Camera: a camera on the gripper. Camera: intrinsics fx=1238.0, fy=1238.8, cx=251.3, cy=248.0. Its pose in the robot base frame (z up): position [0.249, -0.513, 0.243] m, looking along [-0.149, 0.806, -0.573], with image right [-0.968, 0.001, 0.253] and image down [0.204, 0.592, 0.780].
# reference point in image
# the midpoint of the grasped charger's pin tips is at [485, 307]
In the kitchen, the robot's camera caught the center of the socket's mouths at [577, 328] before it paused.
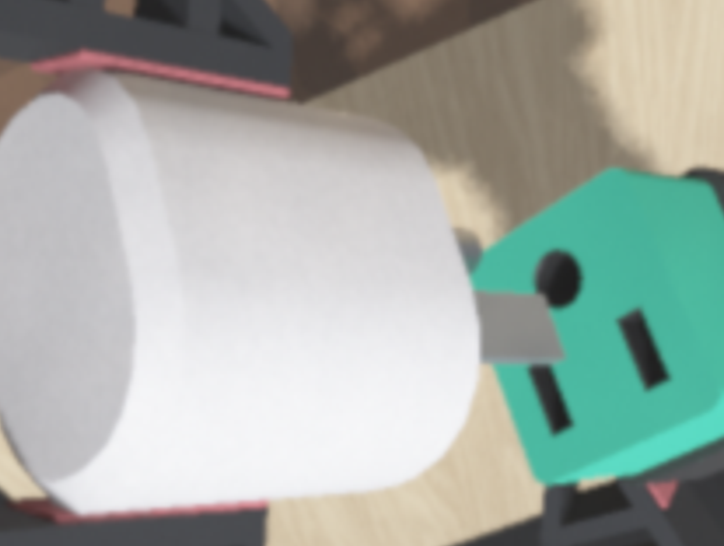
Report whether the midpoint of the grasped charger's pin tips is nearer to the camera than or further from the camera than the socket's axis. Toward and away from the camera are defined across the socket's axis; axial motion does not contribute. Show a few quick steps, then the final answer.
Tip at [485, 307], socket at [577, 328]
Gap along the axis ≈ 16.6 mm
Pushed straight in, it lands at [588, 309]
Its miss has a component of 10.9 px nearer to the camera
Scale that way ≈ 7.93 px/mm
Offset = 10.9 / 7.93 = 1.4 mm
Answer: nearer
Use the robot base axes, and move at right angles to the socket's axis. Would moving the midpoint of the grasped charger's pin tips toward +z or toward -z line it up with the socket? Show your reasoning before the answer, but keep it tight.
Move toward the bottom of the picture ≈ 2.1 mm, along [0.22, 0.55, 0.81]
Move further from the camera ≈ 1.4 mm, along [0.50, 0.64, -0.58]
z: 2.1 × 0.81 + 1.4 × -0.58 = 0.9 mm
Answer: +z
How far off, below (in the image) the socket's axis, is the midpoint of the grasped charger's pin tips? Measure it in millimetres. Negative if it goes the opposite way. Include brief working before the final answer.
Tip at [485, 307], socket at [577, 328]
Gap along the axis ≈ 16.6 mm
Pushed straight in, it lands at [588, 309]
Its miss has a component of 19.8 px toward the top of the picture
Scale that way ≈ 9.46 px/mm
Offset = 19.8 / 9.46 = 2.1 mm
Answer: -2.1
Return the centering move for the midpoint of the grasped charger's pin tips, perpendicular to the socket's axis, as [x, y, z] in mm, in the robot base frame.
[1.2, 2.0, 0.9]
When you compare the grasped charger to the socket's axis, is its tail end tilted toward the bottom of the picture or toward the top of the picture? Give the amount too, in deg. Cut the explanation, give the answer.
up, 1 degree
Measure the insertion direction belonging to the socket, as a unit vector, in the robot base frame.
[-0.83, 0.54, -0.13]
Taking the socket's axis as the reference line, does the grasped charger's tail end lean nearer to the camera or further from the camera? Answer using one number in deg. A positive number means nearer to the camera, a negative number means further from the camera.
-1
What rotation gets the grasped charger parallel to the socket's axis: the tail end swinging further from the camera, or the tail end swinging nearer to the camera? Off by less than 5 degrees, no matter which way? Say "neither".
neither
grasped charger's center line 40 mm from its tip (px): [140, 289]
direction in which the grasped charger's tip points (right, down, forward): [0.78, 0.06, 0.62]
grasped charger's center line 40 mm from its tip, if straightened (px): [143, 299]
